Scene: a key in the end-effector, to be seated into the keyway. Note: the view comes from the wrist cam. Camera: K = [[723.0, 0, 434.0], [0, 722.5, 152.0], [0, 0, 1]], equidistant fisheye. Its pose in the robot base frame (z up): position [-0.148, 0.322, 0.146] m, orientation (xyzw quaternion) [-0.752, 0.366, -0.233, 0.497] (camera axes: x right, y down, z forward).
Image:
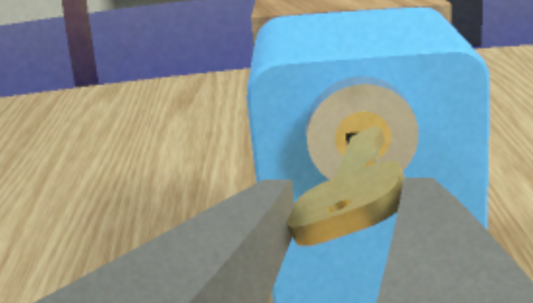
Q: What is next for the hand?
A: Swing the key's back end 10° right and 8° to the far side, pivoting on its tip. Twist it 19° clockwise, as seen from its back end. Move the key 2.0 mm left and 7.0 mm to the far side. Then slide it straight in.
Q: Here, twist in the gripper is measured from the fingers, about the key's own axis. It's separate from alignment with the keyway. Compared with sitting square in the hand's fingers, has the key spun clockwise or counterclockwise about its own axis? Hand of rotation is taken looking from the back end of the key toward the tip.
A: counterclockwise
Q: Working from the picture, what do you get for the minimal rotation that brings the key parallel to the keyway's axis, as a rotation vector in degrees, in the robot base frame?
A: [4, -4, 12]
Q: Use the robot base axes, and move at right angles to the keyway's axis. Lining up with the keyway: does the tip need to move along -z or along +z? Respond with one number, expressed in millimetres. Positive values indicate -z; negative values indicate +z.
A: 7.3
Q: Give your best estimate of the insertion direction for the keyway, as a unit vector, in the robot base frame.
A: [0.65, 0.76, 0.00]
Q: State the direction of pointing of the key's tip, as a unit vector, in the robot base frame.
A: [0.79, 0.61, -0.09]
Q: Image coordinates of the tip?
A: (371, 133)
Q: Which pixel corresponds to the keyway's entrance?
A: (363, 137)
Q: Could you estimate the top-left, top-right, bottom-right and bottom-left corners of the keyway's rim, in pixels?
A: (345, 132), (379, 130), (380, 142), (346, 145)
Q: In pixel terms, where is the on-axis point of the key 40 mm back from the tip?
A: (347, 202)
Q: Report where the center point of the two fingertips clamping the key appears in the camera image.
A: (349, 202)
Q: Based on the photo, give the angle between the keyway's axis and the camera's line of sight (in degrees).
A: 23°
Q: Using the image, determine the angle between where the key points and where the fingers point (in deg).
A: 0°
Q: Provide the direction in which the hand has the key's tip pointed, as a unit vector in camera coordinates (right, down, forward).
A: [0.01, -0.31, 0.95]
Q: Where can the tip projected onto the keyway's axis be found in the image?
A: (370, 163)
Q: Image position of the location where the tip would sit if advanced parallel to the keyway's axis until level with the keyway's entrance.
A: (363, 109)
